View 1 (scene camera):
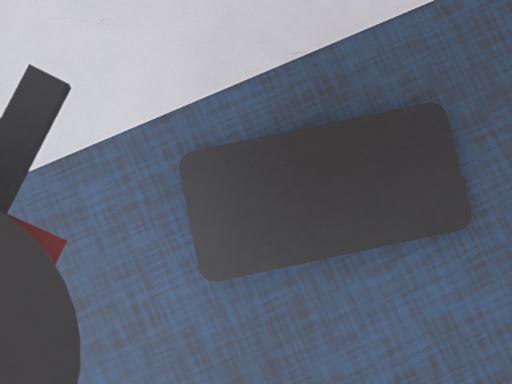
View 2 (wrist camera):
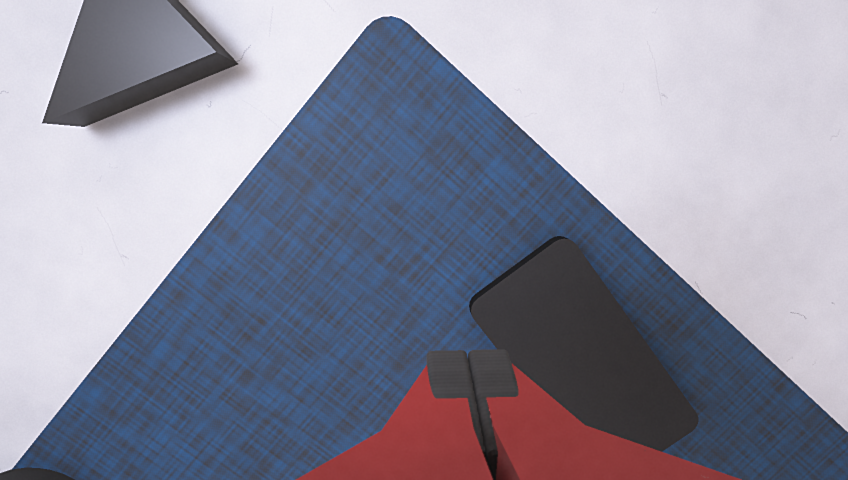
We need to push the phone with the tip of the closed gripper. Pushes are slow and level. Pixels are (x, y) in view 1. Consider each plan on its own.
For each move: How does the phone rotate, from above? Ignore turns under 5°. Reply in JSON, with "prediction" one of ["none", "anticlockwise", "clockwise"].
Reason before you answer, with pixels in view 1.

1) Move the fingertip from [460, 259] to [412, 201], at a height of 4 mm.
Center of mass: [323, 191]
Looking along the push, its line passes 35 mm right of the center of mass.
Pushing on the right turns it counterclockwise.
Answer: {"prediction": "anticlockwise"}

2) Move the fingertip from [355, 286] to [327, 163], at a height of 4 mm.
Center of mass: [323, 191]
Looking along the push, its line passes 6 mm right of the center of mass.
Pushing on the right turns it counterclockwise.
Answer: {"prediction": "anticlockwise"}
